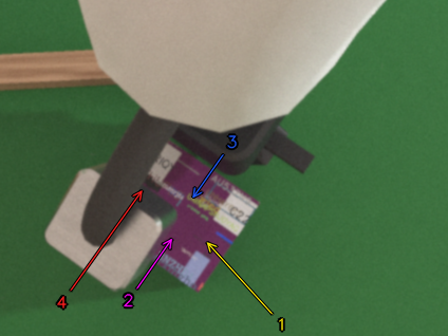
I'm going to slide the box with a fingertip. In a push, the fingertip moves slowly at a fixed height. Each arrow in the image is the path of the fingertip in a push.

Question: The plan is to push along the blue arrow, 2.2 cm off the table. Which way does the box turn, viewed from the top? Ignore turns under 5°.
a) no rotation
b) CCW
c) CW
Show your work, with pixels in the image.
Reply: The push goes from [223, 154] to [193, 197].
In the image, it goes mostly down.
The center of mass is at [181, 214].
The push's line passes through the center of mass.
Pushing down, through the center of mass, slides it with almost no turn.
Answer: a
